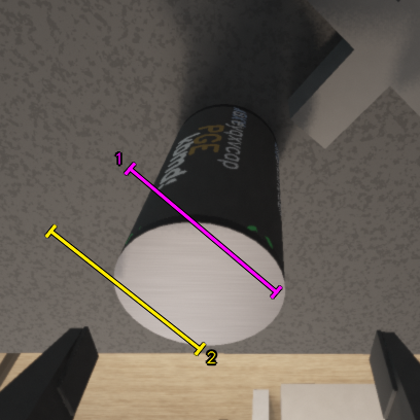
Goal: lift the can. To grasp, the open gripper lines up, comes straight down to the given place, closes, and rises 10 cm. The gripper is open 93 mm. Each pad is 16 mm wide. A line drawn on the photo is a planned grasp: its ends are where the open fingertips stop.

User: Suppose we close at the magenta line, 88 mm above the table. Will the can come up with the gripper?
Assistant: Yes.
